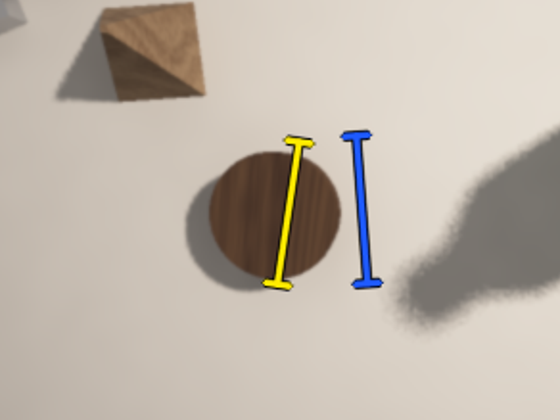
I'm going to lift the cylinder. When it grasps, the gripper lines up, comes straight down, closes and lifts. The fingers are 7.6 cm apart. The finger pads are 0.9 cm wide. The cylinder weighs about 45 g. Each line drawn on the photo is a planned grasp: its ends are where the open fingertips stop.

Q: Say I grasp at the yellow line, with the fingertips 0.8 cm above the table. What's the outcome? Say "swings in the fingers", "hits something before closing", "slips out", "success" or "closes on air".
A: success
